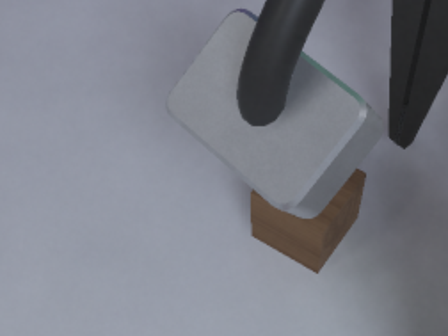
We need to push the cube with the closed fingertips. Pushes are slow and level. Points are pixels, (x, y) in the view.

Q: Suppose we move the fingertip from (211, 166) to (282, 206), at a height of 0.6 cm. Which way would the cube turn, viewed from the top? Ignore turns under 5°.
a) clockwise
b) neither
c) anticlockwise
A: b
